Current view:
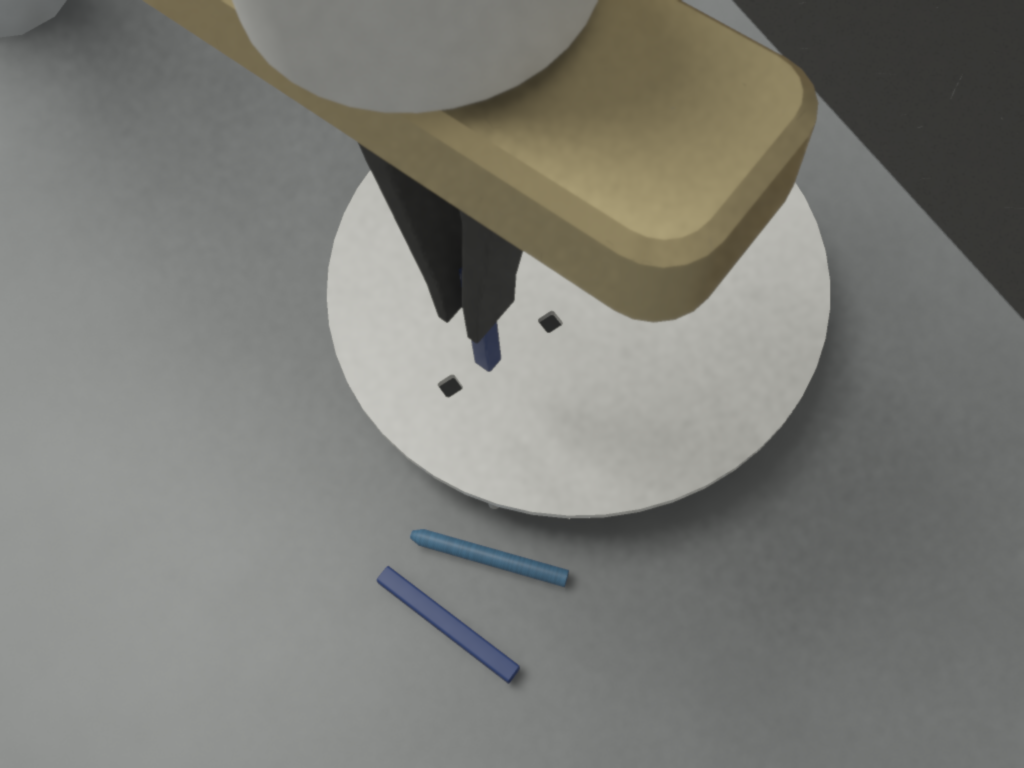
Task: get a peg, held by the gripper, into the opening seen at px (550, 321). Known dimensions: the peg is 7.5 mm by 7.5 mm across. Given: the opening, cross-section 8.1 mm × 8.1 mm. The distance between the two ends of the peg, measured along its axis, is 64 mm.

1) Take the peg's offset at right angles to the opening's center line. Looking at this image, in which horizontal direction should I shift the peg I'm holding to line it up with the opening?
To the right.
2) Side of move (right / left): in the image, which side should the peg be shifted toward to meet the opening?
Right
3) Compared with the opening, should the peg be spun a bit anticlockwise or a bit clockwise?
clockwise
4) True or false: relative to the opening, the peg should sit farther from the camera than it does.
True
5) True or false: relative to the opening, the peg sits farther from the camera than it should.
False
